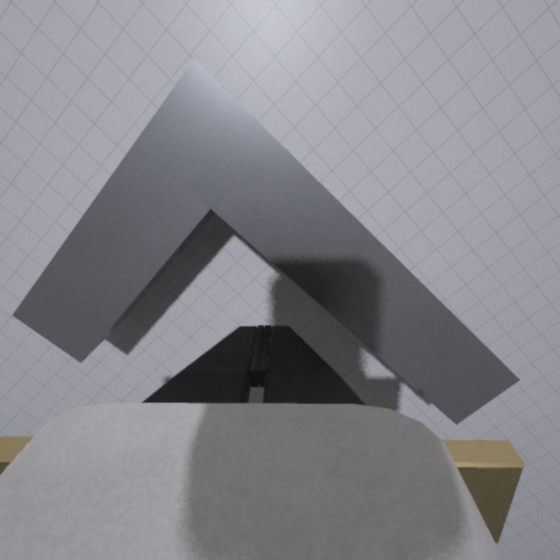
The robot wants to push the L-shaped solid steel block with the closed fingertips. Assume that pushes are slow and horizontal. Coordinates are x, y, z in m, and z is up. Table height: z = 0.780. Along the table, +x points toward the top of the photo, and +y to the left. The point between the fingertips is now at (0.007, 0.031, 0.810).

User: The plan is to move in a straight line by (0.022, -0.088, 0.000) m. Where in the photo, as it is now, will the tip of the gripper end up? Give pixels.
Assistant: (528, 276)

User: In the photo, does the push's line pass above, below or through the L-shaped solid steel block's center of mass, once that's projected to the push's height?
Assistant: Below it

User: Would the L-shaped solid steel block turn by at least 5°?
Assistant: Yes.
